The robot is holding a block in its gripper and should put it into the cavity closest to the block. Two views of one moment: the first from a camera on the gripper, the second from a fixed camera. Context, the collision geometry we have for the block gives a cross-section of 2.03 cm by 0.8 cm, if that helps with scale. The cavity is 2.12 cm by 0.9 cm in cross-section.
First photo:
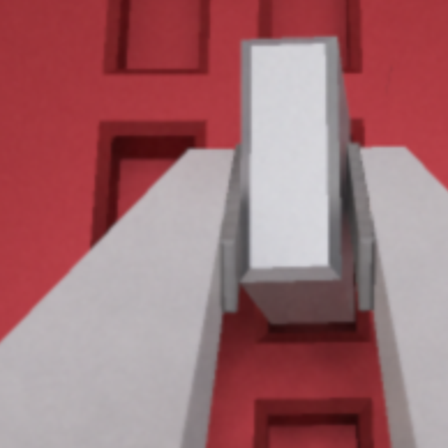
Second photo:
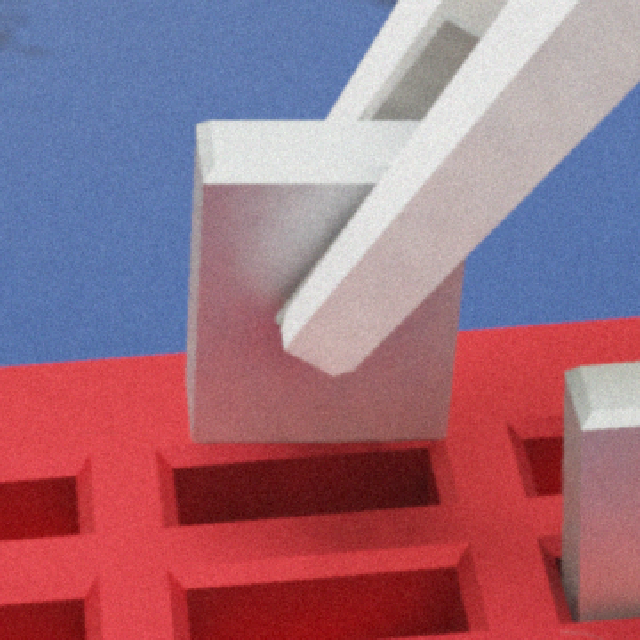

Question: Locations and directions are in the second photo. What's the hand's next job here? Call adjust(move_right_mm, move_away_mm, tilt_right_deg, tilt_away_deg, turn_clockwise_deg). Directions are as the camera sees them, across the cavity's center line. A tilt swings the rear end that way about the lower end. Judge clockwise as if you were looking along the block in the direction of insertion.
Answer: adjust(-0.9, -0.1, -5, 4, 0)

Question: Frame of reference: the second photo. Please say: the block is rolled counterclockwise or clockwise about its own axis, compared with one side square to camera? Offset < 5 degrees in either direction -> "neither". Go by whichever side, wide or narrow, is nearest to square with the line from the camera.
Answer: Counterclockwise
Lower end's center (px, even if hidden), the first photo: (312, 220)
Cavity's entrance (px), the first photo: (311, 226)
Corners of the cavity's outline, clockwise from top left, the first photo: (268, 130), (352, 129), (357, 329), (267, 330)
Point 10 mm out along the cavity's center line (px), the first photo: (312, 196)
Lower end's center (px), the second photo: (314, 419)
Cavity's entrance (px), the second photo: (305, 475)
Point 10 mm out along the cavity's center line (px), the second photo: (301, 371)
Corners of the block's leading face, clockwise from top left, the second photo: (197, 397), (422, 394), (432, 440), (202, 444)
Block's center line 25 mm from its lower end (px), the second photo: (333, 157)
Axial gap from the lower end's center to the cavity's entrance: 5.4 mm
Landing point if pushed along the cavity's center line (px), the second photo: (316, 473)
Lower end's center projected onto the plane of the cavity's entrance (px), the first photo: (311, 235)
